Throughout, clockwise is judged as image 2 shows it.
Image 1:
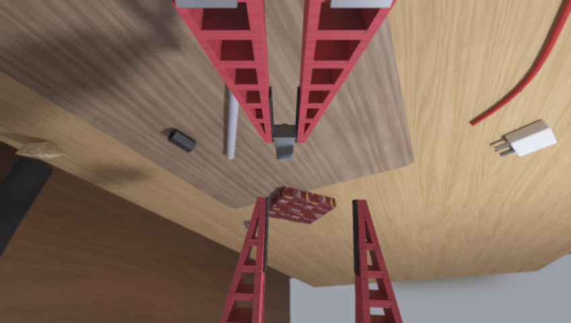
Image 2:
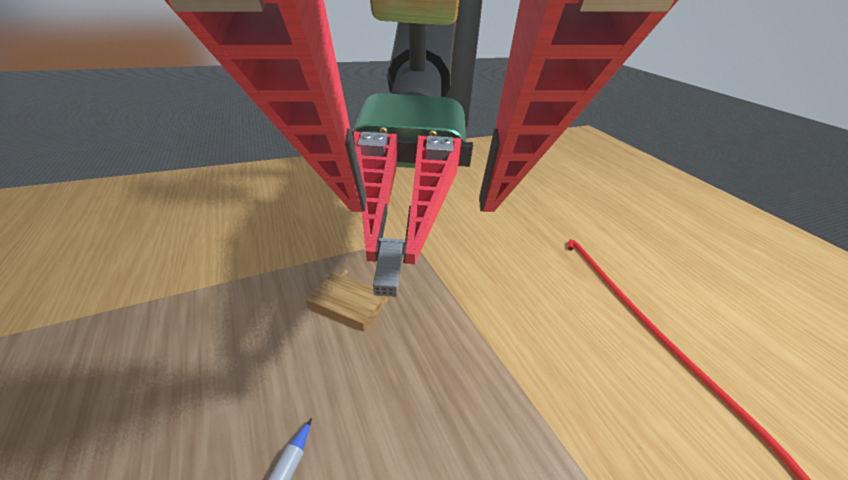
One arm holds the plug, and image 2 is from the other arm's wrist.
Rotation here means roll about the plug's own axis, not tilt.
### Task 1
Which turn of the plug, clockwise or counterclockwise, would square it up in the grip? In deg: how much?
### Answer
clockwise, 0.1 degrees
